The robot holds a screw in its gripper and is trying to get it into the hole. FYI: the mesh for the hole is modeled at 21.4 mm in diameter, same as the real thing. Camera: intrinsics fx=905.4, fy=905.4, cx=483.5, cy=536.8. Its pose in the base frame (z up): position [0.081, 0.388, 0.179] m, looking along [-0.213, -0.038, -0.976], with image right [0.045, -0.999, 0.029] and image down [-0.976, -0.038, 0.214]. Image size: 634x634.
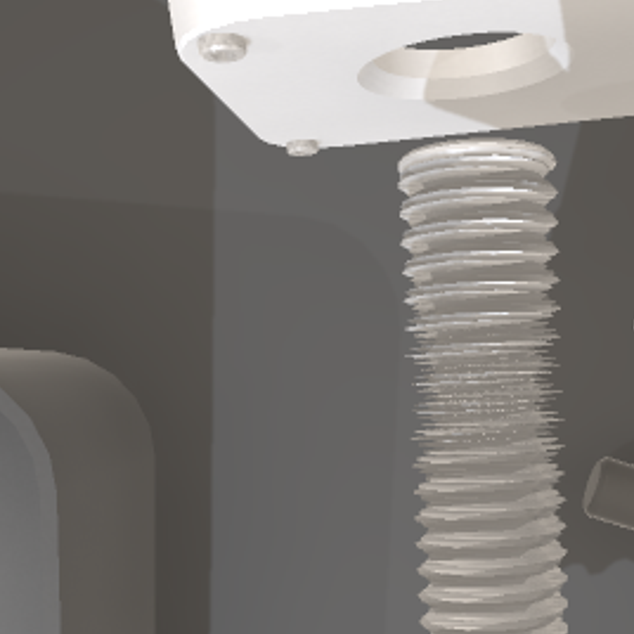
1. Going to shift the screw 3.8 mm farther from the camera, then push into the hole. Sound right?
No. That move goes the wrong way. Swing the screw's rear end 4 deg right and 3 deg farther from the camera, pivoting on its tip. Shift the screw 3.8 mm closer to the camera. Then guide it straight in.
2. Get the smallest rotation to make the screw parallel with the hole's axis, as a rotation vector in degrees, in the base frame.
[0, -3, 4]
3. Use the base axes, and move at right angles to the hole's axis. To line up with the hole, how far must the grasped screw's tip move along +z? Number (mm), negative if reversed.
3.8
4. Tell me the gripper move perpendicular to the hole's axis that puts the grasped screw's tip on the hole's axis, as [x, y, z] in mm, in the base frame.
[0.0, 0.3, 3.8]
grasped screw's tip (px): [476, 158]
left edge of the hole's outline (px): [375, 80]
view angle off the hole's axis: 75 deg
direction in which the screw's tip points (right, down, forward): [-0.04, -0.99, -0.16]
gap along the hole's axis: 9.1 mm
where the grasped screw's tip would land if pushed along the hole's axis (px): [468, 78]
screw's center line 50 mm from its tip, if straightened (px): [515, 551]
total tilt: 5 deg
